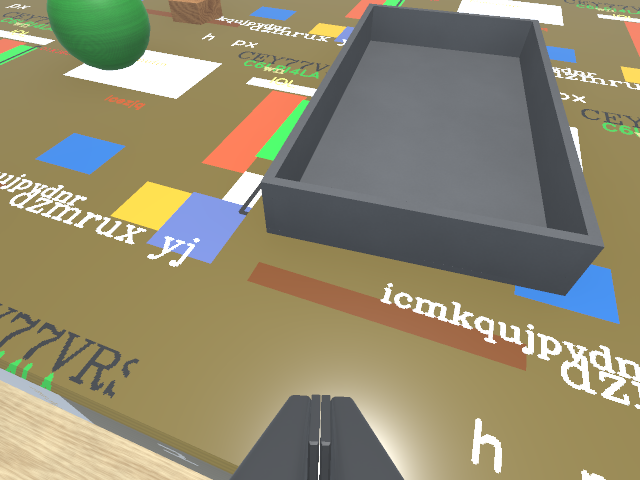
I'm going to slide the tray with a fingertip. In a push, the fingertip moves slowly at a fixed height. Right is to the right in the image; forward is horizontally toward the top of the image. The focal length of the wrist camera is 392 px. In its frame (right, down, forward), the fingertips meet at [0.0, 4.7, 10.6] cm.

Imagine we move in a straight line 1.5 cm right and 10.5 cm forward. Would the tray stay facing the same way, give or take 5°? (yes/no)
no

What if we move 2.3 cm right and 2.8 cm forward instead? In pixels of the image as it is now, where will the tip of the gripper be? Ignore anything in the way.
[392, 322]

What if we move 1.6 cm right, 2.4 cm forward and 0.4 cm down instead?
[369, 341]

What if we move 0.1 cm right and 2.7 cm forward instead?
[322, 324]

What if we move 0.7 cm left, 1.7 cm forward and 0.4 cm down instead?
[296, 362]
